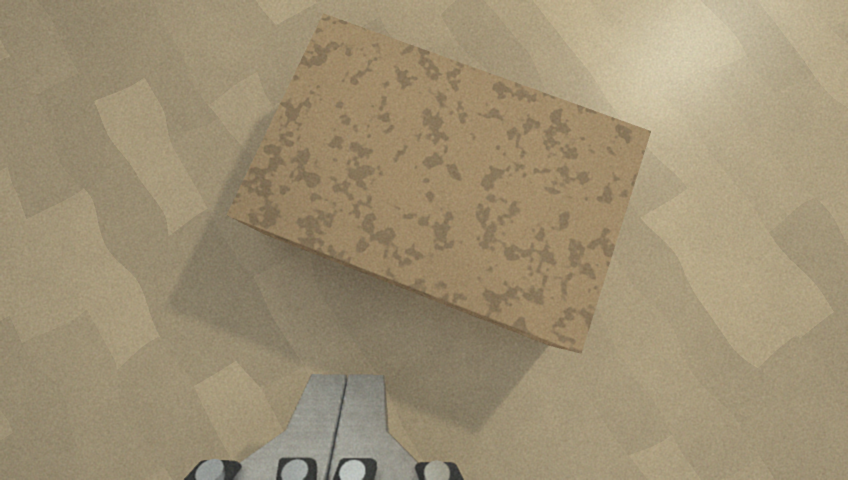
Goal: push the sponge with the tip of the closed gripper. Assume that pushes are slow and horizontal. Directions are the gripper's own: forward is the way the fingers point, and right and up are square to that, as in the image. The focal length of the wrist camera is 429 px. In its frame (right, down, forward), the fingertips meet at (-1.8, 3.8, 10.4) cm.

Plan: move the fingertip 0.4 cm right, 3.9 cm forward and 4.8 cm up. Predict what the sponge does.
It slides, and turns clockwise by about 30° (seen from above).
